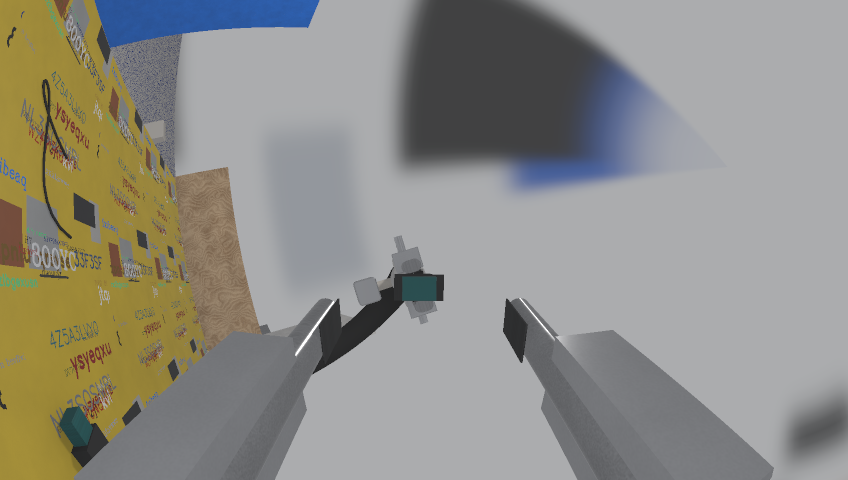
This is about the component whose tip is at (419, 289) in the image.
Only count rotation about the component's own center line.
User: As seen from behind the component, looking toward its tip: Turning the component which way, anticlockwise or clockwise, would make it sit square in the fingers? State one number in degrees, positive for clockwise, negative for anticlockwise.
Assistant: 18
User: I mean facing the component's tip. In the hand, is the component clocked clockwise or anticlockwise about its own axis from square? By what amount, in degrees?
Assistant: 18 degrees clockwise
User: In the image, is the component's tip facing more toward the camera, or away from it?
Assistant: Toward
